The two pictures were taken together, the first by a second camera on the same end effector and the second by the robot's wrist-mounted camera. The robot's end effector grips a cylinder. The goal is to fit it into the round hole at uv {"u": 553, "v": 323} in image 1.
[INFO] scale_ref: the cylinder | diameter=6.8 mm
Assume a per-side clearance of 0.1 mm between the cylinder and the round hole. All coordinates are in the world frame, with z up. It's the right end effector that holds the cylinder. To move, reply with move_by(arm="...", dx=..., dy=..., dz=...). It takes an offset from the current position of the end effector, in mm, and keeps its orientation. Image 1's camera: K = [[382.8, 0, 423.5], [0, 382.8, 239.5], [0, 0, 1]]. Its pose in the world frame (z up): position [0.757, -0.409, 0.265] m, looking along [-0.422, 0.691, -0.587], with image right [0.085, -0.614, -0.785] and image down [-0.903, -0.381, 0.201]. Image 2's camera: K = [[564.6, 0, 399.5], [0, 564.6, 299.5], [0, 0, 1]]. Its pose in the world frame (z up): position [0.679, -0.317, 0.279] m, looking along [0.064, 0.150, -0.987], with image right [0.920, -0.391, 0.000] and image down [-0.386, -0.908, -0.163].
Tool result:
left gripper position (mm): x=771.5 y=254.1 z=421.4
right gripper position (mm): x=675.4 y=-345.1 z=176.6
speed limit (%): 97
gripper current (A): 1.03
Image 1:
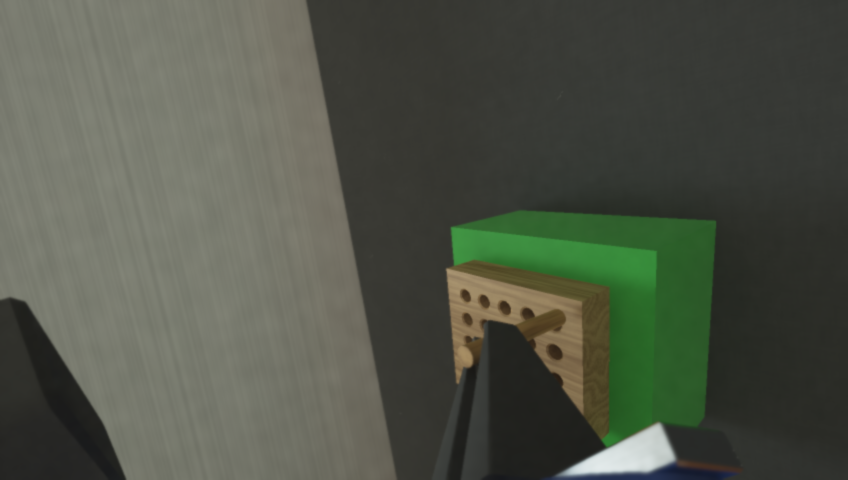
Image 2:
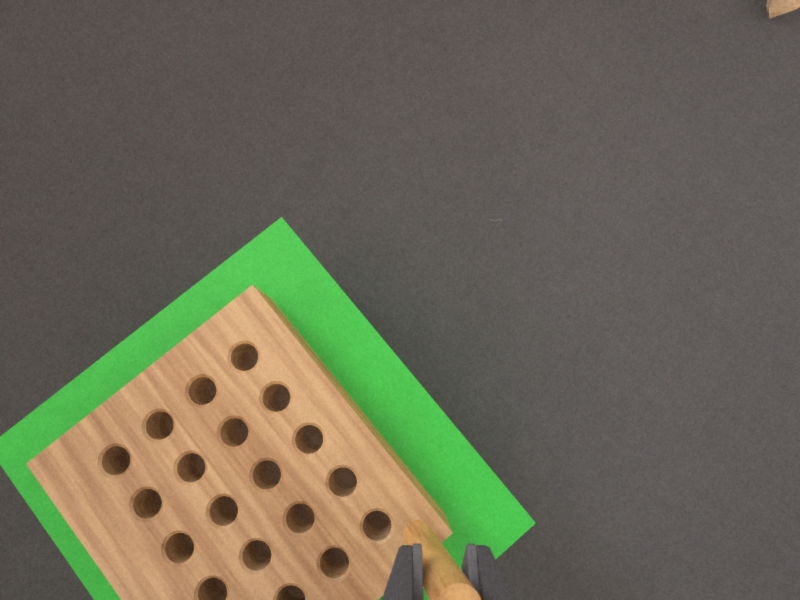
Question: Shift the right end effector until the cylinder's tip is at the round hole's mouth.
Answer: move_by(arm="right", dx=-8.7, dy=4.3, dz=-6.4)
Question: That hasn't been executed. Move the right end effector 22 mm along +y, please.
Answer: move_by(arm="right", dx=0.0, dy=22.0, dz=0.0)
